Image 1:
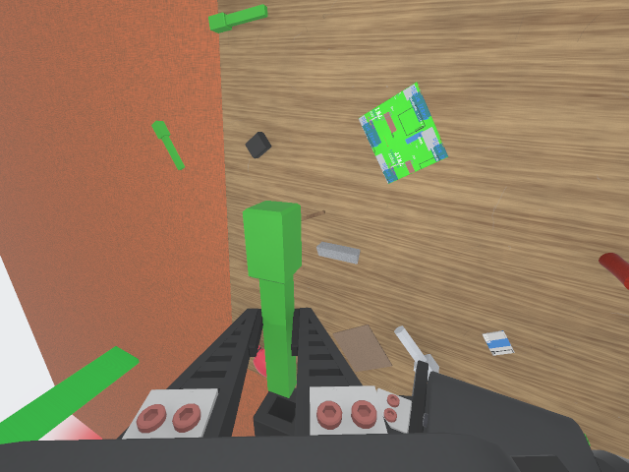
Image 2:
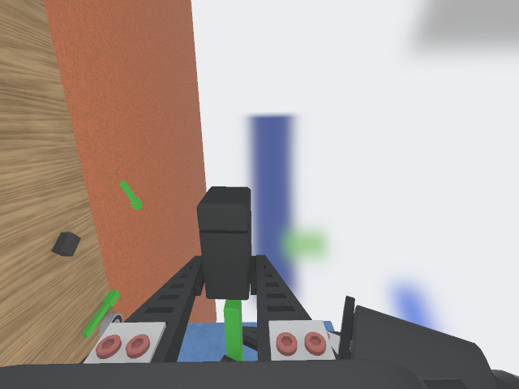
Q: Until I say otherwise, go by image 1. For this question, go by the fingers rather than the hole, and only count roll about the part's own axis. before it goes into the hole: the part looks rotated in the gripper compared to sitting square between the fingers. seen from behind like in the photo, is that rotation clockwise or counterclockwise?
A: clockwise
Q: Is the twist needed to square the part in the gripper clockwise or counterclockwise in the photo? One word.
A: counterclockwise
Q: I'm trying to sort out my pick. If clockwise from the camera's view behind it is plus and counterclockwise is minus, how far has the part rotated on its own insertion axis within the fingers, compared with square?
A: 23°
